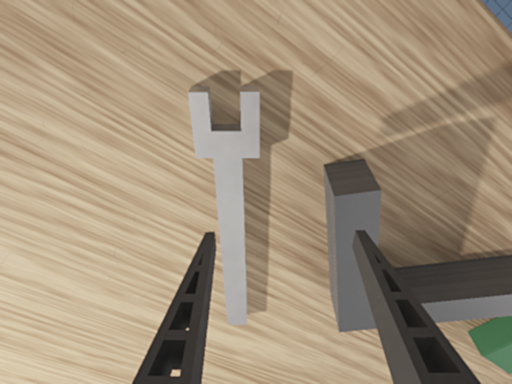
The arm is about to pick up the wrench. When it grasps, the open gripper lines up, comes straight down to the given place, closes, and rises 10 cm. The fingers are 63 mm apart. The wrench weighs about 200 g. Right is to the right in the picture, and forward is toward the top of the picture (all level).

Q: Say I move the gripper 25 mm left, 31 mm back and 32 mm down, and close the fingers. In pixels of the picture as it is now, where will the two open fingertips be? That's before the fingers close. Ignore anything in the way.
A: (181, 242) and (288, 241)

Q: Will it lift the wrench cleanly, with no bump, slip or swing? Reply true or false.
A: false
